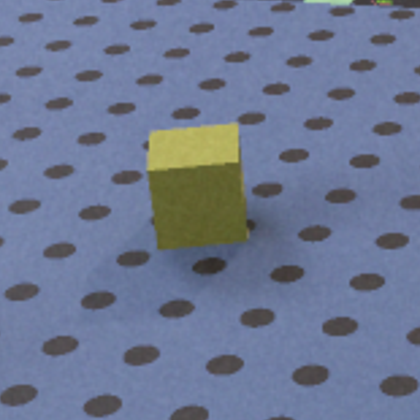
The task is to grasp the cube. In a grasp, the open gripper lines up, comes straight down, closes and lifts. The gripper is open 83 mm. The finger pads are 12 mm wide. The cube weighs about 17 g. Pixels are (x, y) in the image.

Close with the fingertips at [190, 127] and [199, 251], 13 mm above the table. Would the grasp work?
Yes
